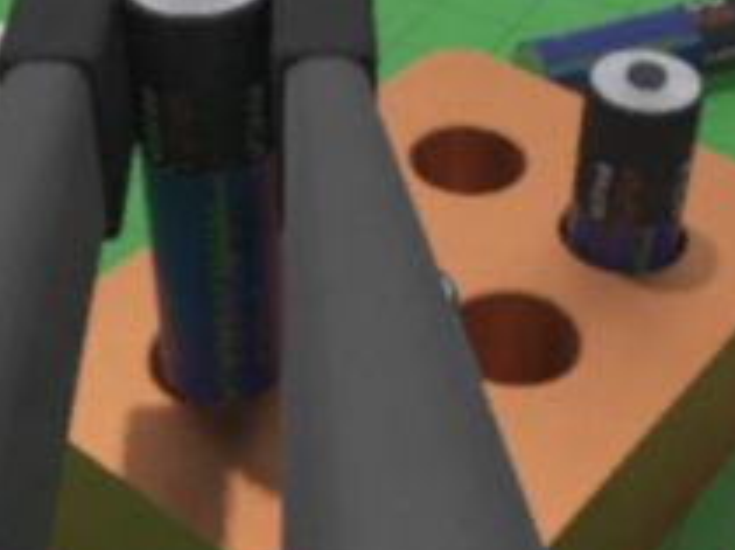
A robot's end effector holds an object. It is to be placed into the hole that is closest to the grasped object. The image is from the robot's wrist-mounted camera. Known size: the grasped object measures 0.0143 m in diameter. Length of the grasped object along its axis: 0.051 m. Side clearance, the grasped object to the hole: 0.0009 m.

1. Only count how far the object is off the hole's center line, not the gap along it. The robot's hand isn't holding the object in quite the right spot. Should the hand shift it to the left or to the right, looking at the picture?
It should shift it to the left.

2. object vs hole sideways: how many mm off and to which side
1 mm, right

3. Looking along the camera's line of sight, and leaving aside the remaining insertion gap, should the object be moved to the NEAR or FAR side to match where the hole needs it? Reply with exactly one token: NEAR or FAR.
FAR
